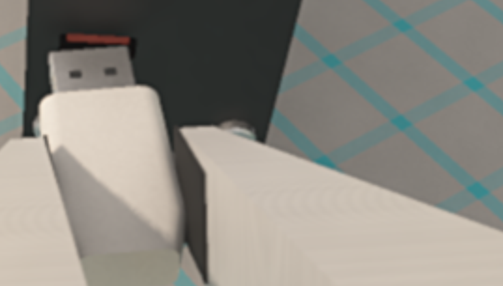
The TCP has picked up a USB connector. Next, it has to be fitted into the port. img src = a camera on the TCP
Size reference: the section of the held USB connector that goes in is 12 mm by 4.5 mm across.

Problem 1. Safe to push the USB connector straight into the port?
No. Swing the USB connector's rear end 7.9° left and 4.1° away from the camera, pivoting on its tip. Roll it 3.4° clockwise, as seen from its rear end. Move the USB connector 1 mm right and 1 mm away from the camera. Then guide it straight in.
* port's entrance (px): (97, 46)
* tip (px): (88, 59)
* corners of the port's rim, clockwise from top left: (59, 33), (138, 38), (135, 59), (57, 55)
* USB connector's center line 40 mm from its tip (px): (125, 256)
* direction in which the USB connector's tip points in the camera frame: [-0.06, -0.68, 0.73]
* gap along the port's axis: 4 mm
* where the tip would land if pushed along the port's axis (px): (88, 43)
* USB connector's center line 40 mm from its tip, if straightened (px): (83, 270)
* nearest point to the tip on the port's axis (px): (97, 62)
